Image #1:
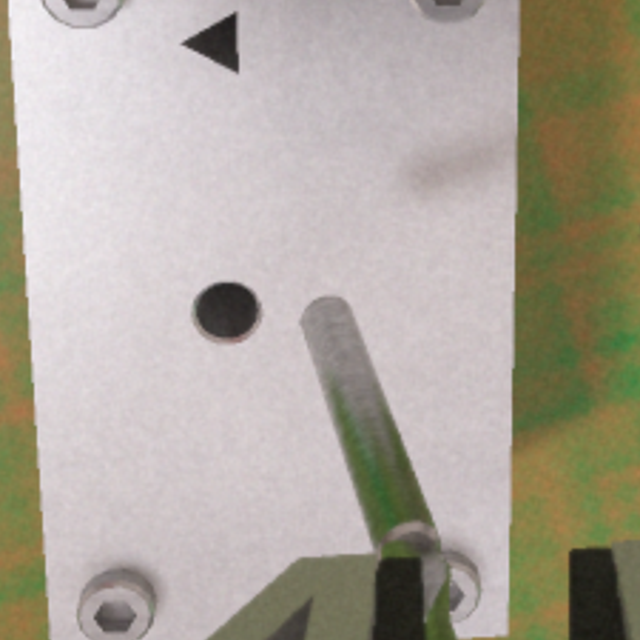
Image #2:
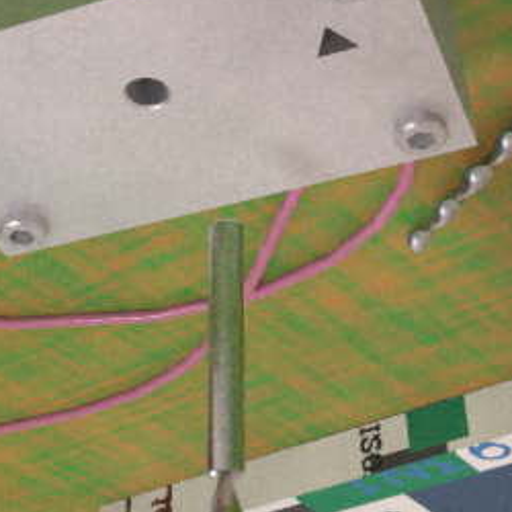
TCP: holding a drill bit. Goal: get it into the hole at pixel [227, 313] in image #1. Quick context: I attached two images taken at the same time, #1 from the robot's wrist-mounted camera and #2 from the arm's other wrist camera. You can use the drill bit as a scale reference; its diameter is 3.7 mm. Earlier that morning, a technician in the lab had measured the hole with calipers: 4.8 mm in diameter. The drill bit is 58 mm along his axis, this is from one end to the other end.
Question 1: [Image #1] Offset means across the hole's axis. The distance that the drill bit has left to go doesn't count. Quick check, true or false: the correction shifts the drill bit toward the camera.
False
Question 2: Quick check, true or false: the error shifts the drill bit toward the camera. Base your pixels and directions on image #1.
True
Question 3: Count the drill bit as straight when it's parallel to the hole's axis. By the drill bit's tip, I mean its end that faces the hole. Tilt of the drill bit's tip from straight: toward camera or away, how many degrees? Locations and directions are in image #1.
Toward, 3°
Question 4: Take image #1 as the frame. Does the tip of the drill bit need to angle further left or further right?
Further right
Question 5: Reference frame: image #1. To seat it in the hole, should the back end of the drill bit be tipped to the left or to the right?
left
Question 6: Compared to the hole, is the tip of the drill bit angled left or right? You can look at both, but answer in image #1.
Left.
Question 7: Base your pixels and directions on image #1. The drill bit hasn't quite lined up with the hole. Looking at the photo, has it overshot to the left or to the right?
It has overshot to the right.
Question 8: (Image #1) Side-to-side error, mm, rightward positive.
7.2 mm
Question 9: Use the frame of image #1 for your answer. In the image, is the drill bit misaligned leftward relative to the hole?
No
